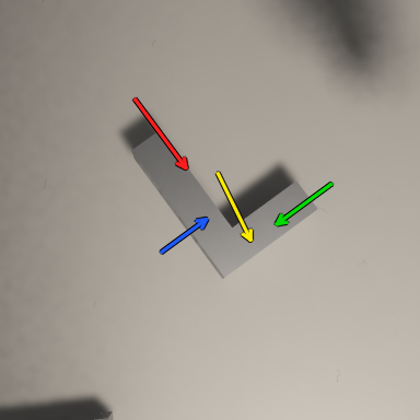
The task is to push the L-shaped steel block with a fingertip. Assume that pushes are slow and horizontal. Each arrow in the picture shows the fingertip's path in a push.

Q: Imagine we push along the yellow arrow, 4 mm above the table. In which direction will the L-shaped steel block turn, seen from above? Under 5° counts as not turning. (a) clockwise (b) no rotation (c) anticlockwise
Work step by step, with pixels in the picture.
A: The push goes from [217, 173] to [250, 240].
In the picture, it goes mostly down.
The center of mass is at [218, 211].
The push's line passes right of the center of mass.
Pushing down, right of the center of mass, turns it clockwise.
Answer: a
